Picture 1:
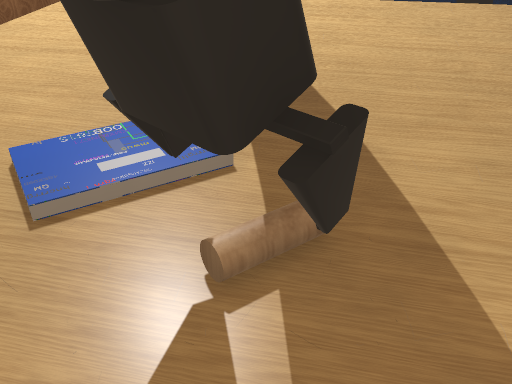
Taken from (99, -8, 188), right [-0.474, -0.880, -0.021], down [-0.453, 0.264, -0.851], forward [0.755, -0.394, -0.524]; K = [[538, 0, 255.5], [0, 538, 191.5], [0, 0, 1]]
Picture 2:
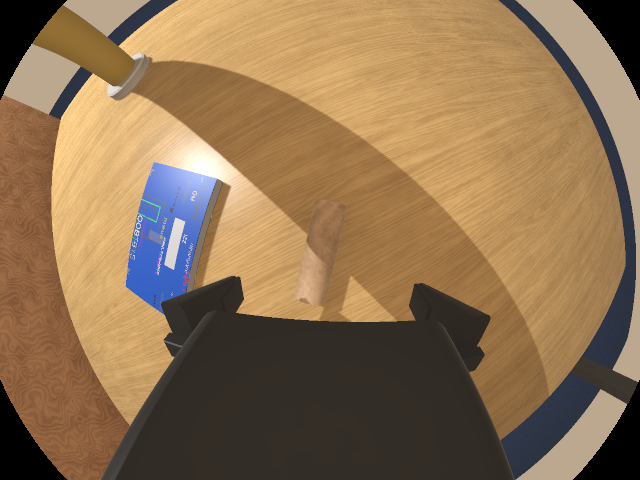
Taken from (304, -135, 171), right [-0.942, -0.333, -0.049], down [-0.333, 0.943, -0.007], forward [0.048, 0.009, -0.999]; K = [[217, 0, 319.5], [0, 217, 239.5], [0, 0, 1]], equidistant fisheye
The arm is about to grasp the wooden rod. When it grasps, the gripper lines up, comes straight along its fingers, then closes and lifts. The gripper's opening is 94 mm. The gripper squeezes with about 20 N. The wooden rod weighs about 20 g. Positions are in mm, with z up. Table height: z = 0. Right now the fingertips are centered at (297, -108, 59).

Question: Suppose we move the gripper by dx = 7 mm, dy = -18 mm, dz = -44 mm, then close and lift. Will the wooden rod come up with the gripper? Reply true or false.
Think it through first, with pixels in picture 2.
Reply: Open fingertips: (264, 250) and (390, 255)
Their height above the table: 15 mm
Way in: clear.
The fingers overlap it by 12 mm from their tips.
Width at the pads: 24 mm
Once gripped, the pads press on it about 10° from head-on.
Weight: about 20 g
Center of mass: (320, 252)
The pads can hold that.
Answer: true

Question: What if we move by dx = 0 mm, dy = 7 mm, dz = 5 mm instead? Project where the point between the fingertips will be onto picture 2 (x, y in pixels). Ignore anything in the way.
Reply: (322, 307)

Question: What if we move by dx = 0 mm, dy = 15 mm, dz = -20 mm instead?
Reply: (319, 307)

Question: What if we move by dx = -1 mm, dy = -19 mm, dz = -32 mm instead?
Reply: (337, 256)

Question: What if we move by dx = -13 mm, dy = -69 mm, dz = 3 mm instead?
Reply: (391, 178)

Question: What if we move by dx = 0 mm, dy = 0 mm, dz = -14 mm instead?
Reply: (326, 288)

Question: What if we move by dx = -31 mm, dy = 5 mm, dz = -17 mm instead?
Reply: (371, 310)

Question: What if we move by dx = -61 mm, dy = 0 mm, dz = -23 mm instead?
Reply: (411, 312)
